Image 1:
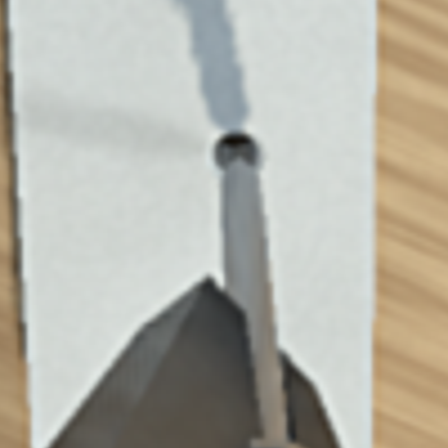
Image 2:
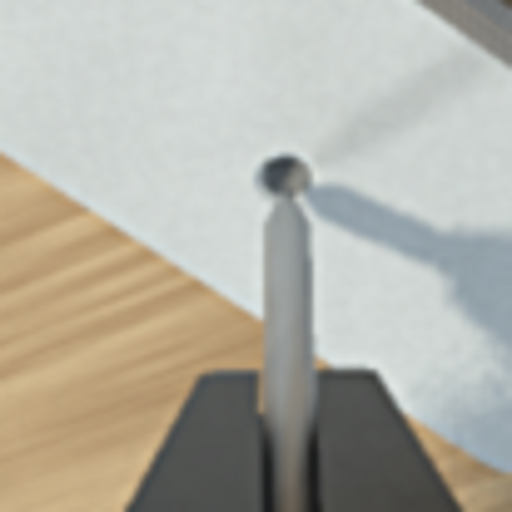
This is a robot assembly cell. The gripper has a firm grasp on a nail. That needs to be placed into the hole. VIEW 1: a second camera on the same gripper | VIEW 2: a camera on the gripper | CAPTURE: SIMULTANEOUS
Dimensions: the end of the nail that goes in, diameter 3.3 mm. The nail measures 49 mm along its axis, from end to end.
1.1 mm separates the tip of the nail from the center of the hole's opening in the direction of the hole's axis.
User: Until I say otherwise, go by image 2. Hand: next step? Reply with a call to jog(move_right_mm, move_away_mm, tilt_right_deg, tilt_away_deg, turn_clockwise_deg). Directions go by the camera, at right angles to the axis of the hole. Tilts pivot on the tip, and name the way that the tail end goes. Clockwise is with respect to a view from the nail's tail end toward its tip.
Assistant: jog(0.0, -0.2, 0, 0, 0)
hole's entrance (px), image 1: (235, 155)
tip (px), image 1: (238, 160)
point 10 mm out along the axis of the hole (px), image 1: (239, 208)
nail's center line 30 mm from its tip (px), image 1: (252, 344)
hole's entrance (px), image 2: (286, 180)
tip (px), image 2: (286, 190)
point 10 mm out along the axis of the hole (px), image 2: (288, 256)
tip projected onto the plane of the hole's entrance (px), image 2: (286, 182)
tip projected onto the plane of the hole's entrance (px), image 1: (237, 154)
